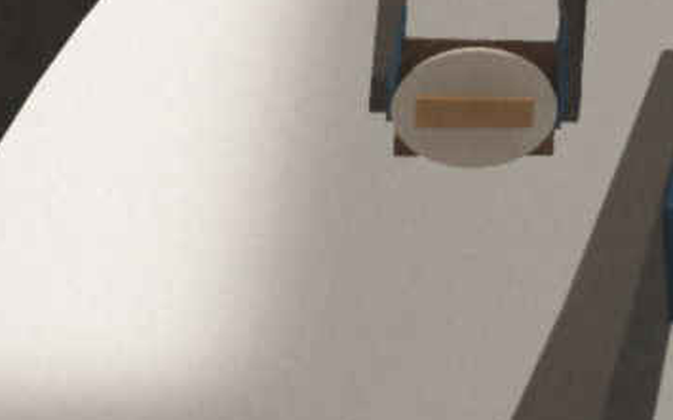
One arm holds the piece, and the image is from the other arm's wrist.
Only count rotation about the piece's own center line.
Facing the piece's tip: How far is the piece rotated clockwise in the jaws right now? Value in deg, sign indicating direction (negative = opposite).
-3
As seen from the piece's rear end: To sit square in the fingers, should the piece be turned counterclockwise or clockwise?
counterclockwise
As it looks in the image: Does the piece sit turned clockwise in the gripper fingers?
no
